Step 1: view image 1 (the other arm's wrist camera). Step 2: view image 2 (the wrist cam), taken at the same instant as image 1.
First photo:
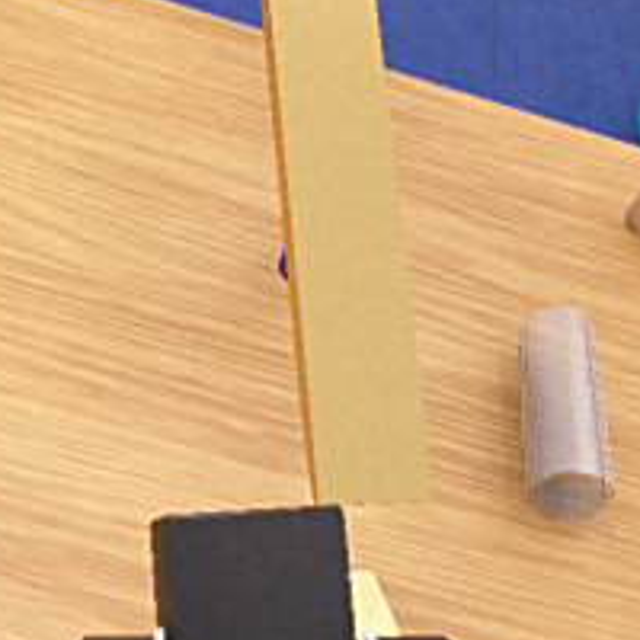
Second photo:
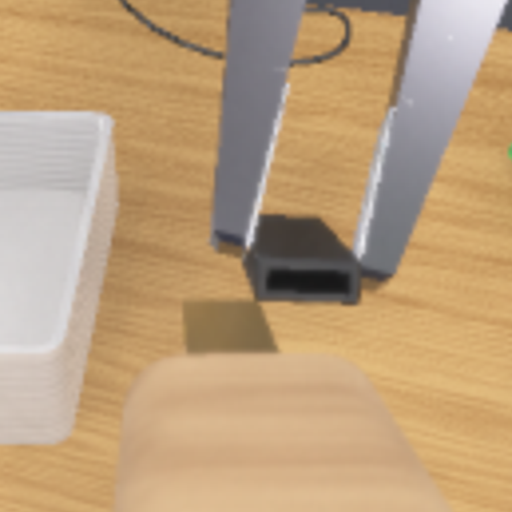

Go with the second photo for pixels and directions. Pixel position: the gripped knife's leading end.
(219, 303)

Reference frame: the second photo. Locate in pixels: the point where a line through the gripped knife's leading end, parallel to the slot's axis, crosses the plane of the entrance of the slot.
(219, 303)

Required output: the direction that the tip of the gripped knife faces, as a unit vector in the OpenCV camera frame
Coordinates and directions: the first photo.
[0.07, 0.97, -0.21]

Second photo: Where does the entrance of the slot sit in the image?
(308, 281)

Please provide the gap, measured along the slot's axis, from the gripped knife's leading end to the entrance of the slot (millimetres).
0 mm

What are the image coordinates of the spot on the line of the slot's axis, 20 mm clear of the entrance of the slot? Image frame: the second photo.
(326, 308)

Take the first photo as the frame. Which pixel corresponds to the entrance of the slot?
(245, 511)

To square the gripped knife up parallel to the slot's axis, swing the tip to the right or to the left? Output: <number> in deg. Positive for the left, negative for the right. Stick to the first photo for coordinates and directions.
0

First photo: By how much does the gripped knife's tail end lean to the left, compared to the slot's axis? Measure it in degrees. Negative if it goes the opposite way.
0

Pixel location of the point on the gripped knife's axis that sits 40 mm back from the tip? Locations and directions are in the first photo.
(323, 45)

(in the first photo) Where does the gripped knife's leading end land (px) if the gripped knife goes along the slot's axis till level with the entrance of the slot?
(372, 505)

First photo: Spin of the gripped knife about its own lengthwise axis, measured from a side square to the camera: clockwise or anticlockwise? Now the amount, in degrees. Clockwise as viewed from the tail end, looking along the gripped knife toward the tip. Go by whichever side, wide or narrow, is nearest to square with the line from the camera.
Anticlockwise, 25°

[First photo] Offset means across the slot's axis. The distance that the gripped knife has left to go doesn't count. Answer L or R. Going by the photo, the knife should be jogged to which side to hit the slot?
L

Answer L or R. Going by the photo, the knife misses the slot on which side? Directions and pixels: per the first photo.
R

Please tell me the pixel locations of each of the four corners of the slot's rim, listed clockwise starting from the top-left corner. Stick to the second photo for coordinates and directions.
(267, 267), (351, 271), (350, 294), (266, 291)

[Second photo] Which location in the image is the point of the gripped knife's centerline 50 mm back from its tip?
(240, 393)

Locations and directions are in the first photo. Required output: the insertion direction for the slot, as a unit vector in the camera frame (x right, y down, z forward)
[0.07, 0.97, -0.21]

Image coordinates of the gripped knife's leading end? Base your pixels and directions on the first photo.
(372, 504)

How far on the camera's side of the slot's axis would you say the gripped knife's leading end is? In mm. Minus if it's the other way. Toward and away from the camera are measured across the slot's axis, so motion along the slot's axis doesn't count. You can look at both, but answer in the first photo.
-7

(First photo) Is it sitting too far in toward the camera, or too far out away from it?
Too far out away from it

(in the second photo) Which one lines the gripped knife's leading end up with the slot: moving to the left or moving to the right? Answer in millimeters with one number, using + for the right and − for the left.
12

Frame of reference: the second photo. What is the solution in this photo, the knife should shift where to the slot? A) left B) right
B

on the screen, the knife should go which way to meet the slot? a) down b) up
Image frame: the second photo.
b

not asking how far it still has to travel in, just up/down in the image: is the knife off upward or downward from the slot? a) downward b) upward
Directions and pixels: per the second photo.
a
